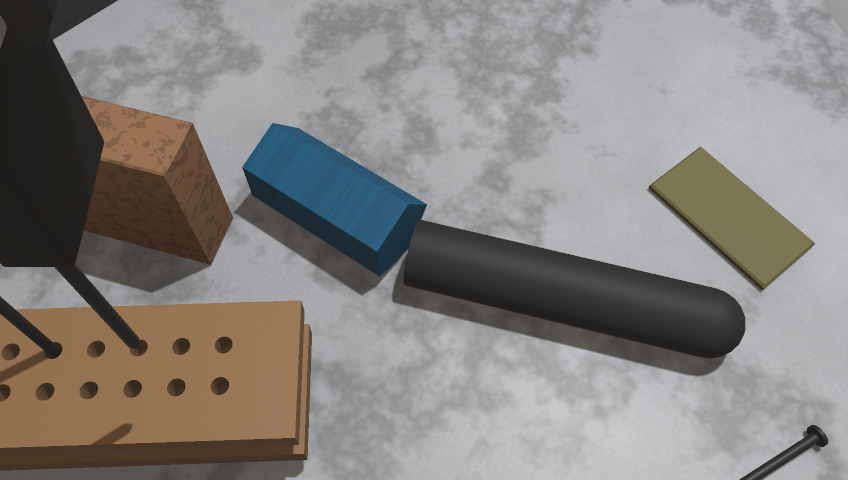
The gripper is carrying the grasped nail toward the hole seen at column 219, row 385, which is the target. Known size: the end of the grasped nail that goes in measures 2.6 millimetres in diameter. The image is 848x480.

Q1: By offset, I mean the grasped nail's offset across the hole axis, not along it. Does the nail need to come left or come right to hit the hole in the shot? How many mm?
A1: Right, 8.9 mm
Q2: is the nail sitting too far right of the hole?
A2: no
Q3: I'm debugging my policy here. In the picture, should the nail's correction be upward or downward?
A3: Upward
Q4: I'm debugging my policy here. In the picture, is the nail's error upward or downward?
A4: Downward
